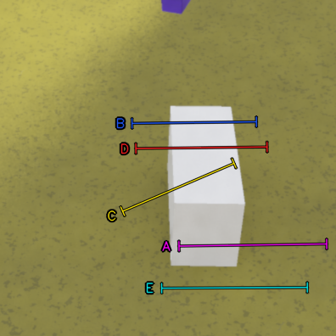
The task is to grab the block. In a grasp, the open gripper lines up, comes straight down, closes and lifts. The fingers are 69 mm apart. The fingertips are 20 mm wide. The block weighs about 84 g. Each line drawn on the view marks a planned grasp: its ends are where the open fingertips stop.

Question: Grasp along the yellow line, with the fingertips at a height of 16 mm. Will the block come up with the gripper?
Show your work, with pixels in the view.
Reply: Open fingertips: (122, 211) and (233, 163)
Way in: a finger hits the block at (226, 117).
Answer: No.
